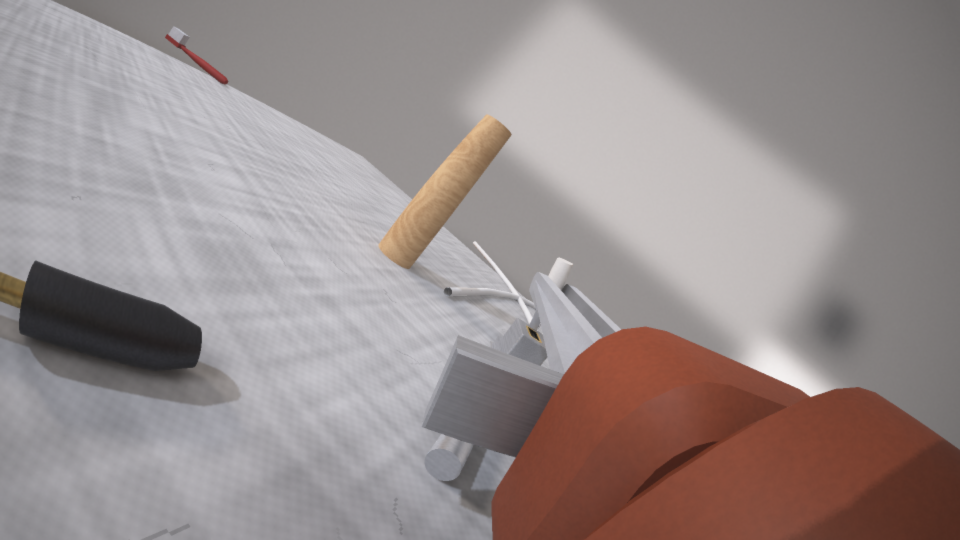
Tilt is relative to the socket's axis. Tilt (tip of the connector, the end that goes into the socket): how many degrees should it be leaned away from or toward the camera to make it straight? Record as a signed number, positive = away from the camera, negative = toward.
-5°
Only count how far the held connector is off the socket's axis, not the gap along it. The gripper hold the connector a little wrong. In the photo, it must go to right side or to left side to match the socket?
Right side
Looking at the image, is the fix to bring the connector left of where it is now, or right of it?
The fix is to bring it right.
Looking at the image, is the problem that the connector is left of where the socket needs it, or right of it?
It's left of it.
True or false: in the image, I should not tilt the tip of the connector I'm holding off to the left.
False
